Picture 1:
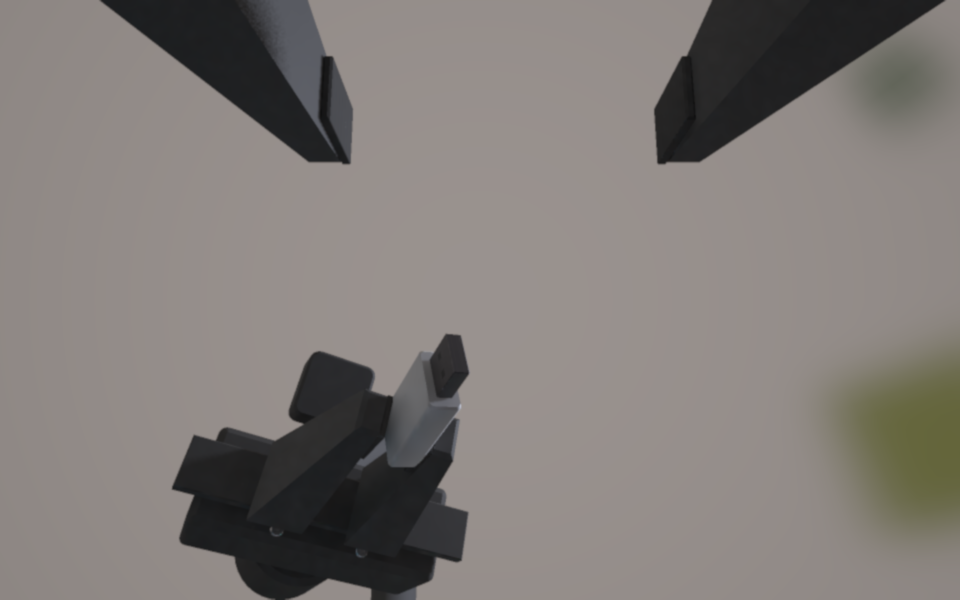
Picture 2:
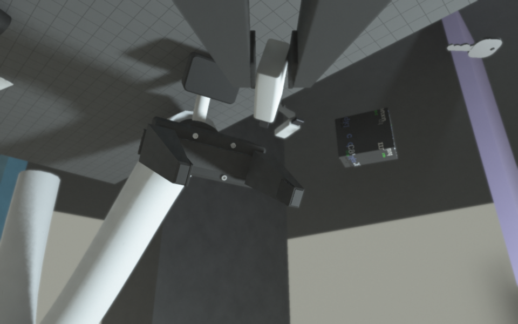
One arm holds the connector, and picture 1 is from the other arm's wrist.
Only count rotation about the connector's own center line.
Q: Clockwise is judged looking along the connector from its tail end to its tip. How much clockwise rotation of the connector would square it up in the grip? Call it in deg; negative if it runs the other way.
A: -16

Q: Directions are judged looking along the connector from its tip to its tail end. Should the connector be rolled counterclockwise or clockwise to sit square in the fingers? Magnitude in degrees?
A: 16° clockwise

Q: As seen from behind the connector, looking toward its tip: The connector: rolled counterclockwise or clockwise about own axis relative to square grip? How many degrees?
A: 16° clockwise

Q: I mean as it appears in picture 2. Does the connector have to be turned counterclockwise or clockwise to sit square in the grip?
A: Counterclockwise

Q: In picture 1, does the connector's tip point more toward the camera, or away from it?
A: Toward
